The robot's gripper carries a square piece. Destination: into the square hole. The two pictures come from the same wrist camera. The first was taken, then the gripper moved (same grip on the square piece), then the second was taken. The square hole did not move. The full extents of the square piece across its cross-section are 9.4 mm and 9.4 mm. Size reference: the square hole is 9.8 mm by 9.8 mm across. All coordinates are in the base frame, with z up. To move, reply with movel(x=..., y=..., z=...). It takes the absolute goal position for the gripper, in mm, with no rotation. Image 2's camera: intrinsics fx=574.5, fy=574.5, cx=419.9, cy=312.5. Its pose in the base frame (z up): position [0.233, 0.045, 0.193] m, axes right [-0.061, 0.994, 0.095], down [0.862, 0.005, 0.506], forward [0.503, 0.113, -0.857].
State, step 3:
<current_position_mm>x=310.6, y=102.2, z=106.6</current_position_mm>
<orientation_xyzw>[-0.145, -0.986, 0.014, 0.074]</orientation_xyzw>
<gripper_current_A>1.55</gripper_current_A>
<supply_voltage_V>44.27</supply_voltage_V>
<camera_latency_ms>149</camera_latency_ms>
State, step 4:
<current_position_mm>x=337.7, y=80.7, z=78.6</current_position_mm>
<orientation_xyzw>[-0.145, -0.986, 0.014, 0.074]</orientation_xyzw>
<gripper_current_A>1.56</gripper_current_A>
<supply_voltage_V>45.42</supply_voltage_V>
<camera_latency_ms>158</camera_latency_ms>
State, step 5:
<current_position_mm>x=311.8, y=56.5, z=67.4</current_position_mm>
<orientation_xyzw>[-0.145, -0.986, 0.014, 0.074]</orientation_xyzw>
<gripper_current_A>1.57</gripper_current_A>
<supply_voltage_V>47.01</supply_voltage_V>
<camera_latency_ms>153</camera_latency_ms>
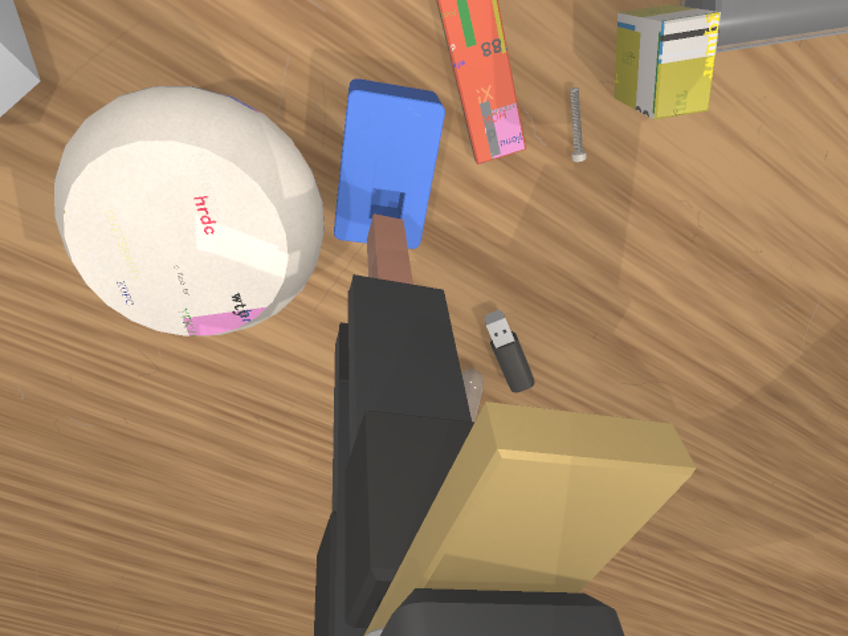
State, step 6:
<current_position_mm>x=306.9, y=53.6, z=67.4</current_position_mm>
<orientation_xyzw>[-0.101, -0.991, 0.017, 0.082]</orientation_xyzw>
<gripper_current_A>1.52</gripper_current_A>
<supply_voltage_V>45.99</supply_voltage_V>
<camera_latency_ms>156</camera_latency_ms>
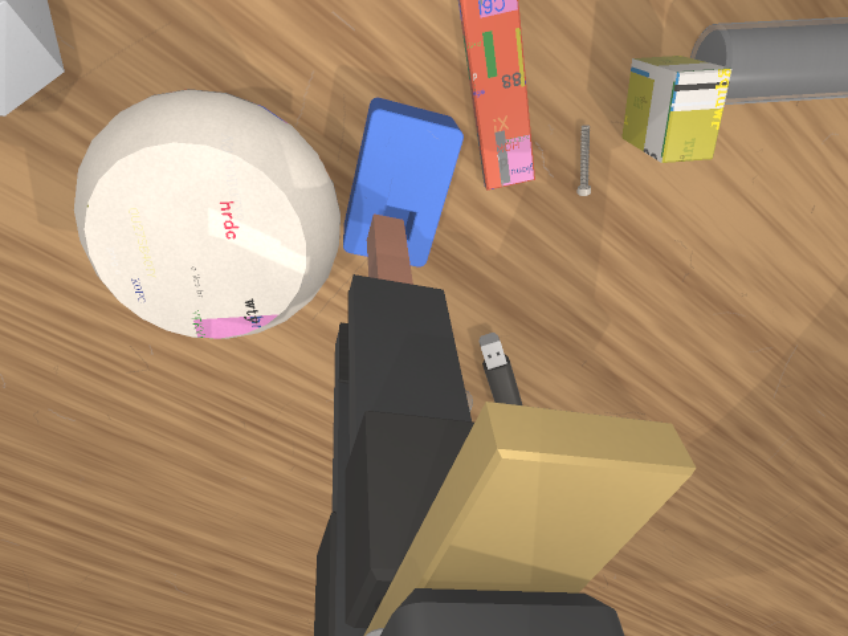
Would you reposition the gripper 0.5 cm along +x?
movel(x=311.9, y=53.6, z=67.4)
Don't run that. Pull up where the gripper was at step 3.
x=310.6, y=102.2, z=106.6
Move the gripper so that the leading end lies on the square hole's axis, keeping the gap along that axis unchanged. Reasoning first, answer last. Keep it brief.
Now at x=306.9, y=53.6, z=67.4
Move by x=1.1, y=4.5, z=0.0
x: 306.9 + 1.1 = 308.0
y: 53.6 + 4.5 = 58.1
z: 67.4 + 0.0 = 67.4
Final answer: movel(x=308.0, y=58.1, z=67.4)
